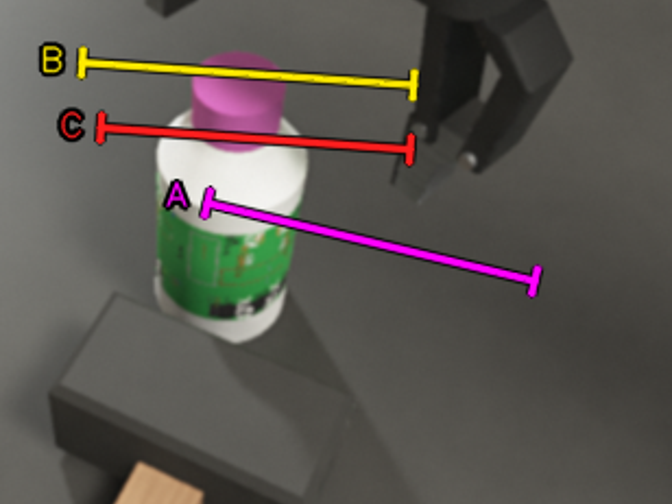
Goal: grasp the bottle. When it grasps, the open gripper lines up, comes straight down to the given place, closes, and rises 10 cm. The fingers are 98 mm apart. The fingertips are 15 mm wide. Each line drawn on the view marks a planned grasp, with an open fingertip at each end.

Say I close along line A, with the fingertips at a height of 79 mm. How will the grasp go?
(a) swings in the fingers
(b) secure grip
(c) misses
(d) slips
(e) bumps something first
e
